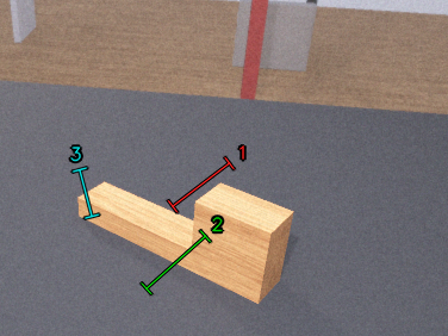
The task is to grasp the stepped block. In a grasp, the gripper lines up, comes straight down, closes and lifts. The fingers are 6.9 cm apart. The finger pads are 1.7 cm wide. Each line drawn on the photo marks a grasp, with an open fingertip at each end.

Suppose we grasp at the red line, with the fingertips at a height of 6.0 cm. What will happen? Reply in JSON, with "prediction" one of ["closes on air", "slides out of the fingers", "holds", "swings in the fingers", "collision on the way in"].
{"prediction": "closes on air"}
